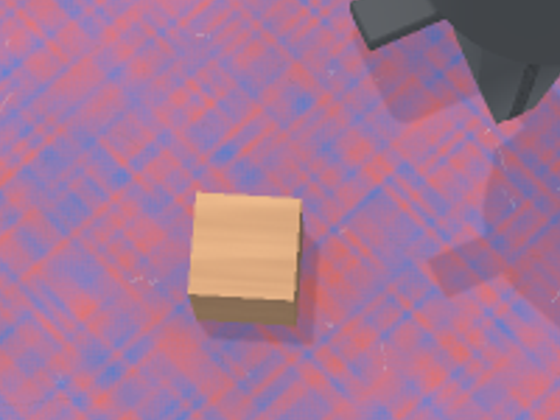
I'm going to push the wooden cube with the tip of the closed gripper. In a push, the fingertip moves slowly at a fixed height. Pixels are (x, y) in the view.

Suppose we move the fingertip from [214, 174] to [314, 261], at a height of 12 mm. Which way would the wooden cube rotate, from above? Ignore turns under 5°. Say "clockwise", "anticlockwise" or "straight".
clockwise
